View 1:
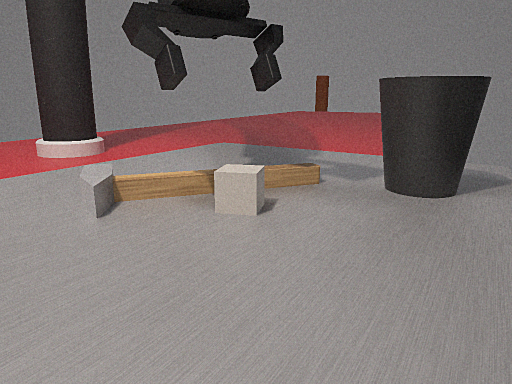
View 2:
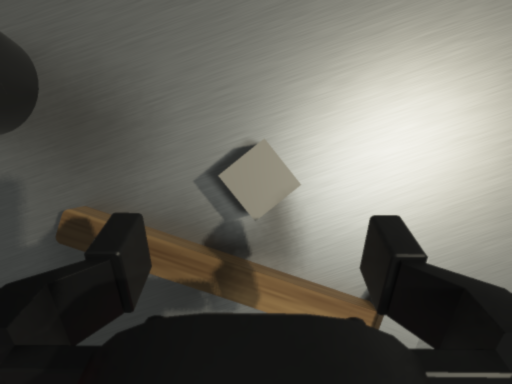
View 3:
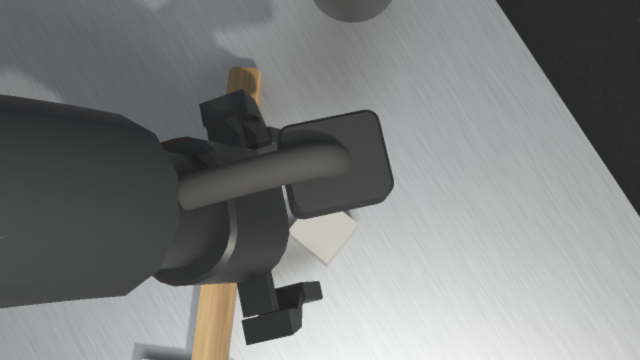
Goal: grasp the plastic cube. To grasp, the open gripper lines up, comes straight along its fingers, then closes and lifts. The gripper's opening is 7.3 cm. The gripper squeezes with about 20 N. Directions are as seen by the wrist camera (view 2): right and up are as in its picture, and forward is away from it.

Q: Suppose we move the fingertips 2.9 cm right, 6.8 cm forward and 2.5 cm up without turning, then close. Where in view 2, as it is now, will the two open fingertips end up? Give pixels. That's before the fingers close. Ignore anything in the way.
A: (241, 176) and (376, 177)

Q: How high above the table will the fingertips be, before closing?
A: 2.0 cm

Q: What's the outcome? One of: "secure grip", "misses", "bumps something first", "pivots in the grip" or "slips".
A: bumps something first
